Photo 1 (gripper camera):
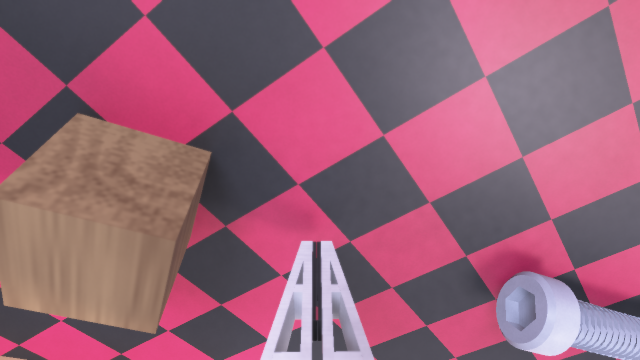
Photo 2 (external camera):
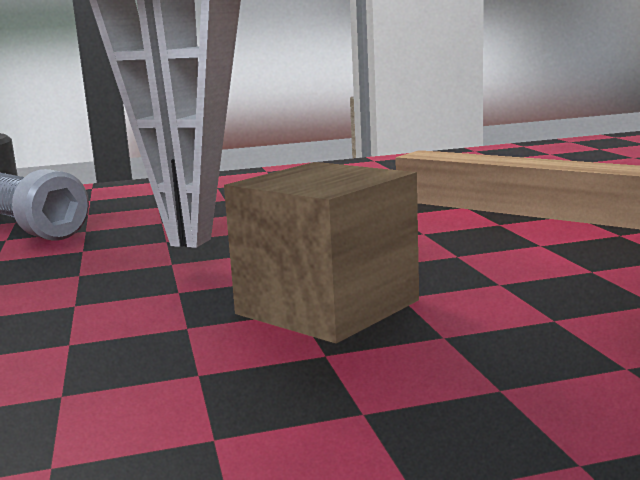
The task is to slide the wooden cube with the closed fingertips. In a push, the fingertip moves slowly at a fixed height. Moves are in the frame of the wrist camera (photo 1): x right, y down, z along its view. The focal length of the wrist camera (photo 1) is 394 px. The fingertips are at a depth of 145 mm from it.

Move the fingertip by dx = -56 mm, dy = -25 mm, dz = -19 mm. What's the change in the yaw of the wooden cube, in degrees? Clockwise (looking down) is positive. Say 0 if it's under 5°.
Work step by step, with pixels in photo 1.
The push goes from [316, 252] to [141, 184].
In photo 1, it goes mostly left.
The center of mass is at [116, 222]. Projected to the push's height, it's at [127, 203].
The push's line passes above the center of mass.
Pushing left, above the center of mass, turns it counterclockwise.
Answer: -27
